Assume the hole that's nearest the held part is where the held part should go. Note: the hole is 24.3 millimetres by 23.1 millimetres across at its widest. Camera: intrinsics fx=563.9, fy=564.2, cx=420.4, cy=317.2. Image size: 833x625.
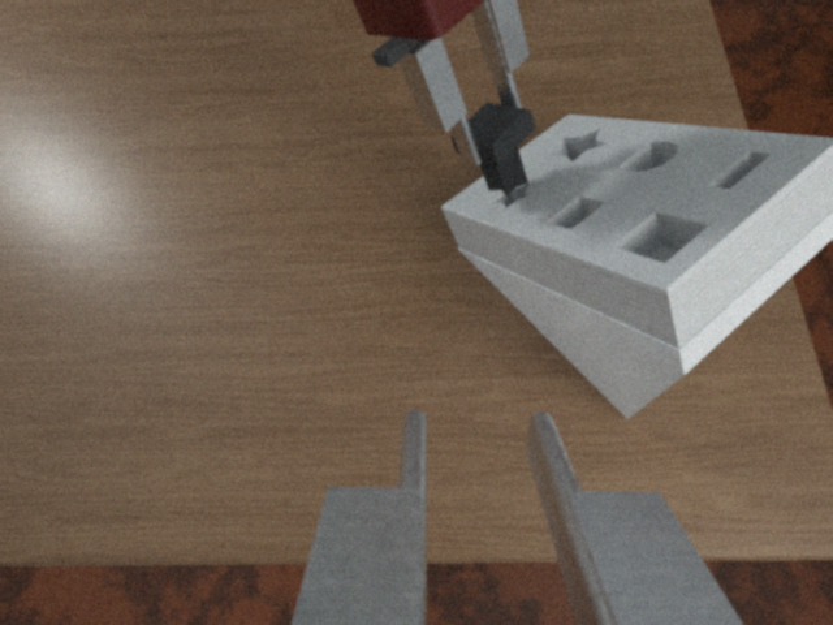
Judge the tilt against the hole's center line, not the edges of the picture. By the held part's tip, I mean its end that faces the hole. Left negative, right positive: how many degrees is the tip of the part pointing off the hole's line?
-2°
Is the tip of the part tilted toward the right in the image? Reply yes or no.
no
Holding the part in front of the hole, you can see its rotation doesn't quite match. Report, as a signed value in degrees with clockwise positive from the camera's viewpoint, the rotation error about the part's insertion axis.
-7 degrees
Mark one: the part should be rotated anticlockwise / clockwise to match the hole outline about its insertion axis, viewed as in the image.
clockwise
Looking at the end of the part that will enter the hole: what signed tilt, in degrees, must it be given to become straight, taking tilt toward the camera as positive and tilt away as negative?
10°
